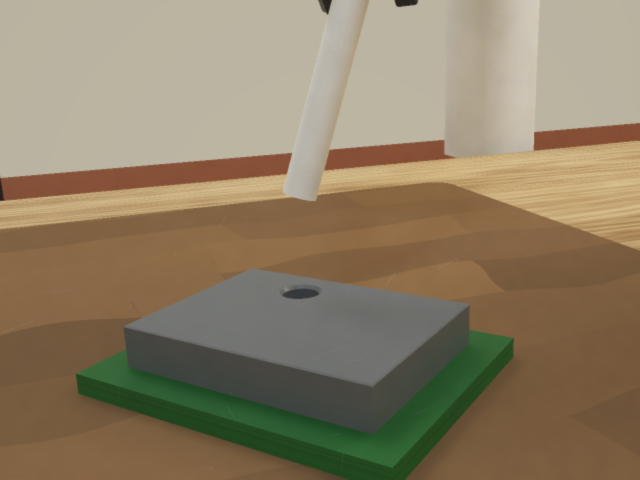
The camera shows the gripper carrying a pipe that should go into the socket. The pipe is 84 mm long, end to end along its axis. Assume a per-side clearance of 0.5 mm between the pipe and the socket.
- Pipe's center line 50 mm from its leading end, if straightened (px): [291, 24]
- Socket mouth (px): [300, 291]

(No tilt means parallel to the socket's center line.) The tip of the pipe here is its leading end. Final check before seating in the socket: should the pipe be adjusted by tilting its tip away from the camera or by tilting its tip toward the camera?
It should be adjusted by tilting its tip 3° away from the camera.
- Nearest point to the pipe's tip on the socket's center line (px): [296, 196]
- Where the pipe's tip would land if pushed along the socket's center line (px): [303, 291]
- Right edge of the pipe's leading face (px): [315, 200]

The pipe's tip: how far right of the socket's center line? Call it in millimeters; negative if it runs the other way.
1.0

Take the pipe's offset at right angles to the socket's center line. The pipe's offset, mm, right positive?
1.0 mm
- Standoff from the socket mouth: 30.7 mm
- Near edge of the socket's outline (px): [300, 297]
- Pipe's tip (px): [299, 196]
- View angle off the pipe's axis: 81 degrees
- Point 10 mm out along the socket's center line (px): [299, 261]
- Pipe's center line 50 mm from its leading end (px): [342, 30]

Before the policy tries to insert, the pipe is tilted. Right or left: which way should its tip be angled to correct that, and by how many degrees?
Right, 17 degrees
